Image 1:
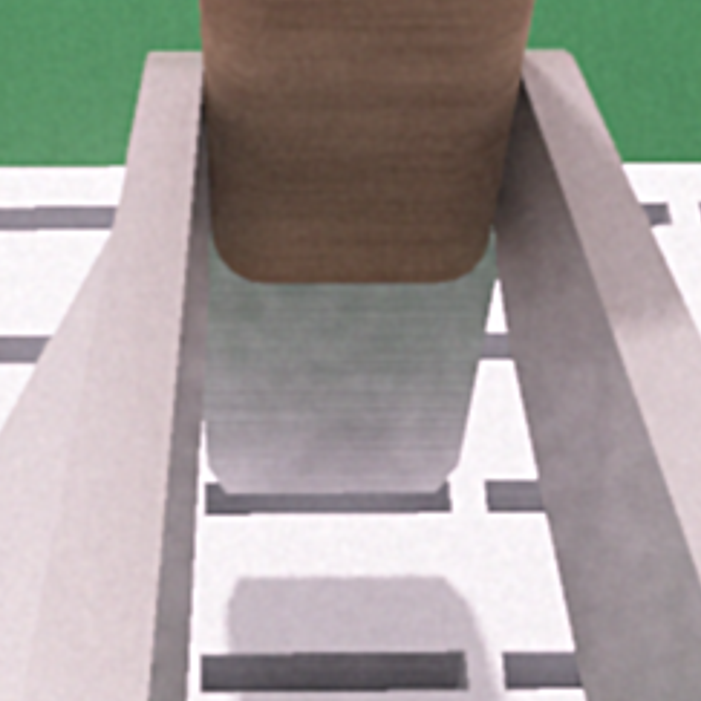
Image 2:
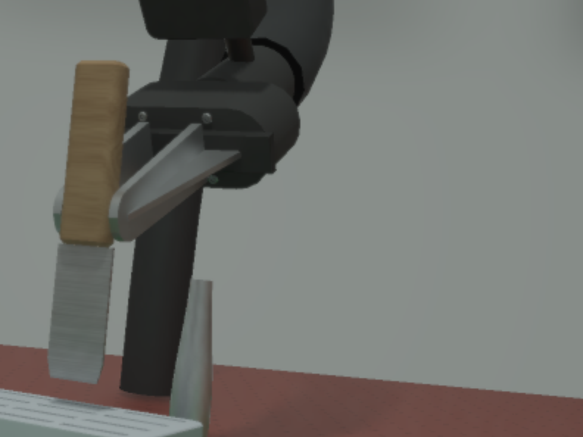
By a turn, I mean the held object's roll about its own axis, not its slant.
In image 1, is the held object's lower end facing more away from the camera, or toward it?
Away

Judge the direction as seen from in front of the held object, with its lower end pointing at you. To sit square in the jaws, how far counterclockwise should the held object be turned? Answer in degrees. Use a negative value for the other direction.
0
